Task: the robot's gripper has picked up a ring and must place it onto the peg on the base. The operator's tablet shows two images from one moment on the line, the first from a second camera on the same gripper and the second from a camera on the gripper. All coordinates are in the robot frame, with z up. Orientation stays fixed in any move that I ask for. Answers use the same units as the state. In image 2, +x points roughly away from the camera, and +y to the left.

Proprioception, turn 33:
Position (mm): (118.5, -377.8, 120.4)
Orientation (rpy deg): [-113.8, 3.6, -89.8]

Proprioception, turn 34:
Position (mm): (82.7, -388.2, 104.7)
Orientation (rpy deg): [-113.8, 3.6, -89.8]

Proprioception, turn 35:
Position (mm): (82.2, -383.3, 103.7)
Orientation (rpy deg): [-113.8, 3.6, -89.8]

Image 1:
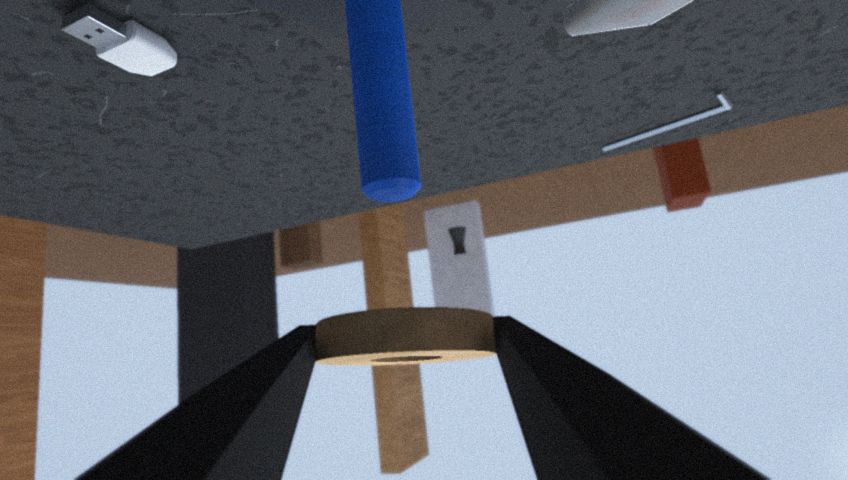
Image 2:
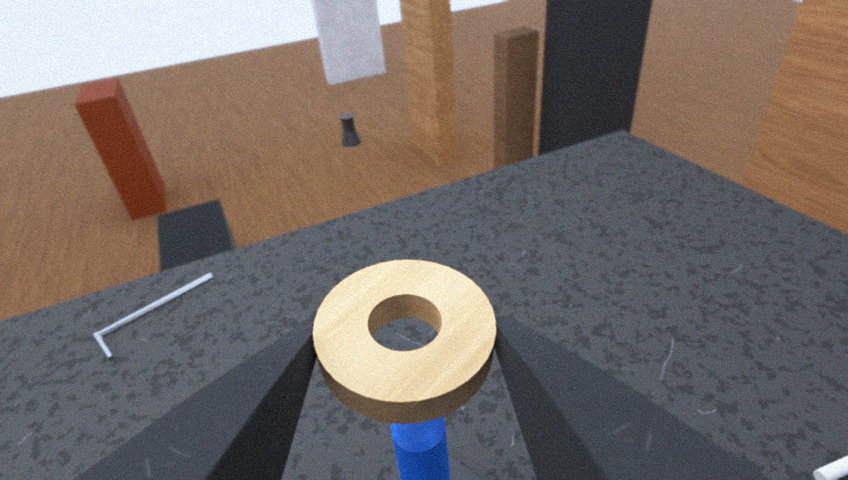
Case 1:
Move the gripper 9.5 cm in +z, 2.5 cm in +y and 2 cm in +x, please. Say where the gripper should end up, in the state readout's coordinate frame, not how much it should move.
(102.2, -358.3, 198.7)

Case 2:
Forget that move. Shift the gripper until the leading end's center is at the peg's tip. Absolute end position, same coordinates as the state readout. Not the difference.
(82.4, -383.3, 71.9)

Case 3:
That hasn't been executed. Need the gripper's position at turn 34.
(82.7, -388.2, 104.7)

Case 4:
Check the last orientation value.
[-113.8, 3.6, -89.8]

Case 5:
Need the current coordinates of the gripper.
(82.2, -383.3, 103.7)
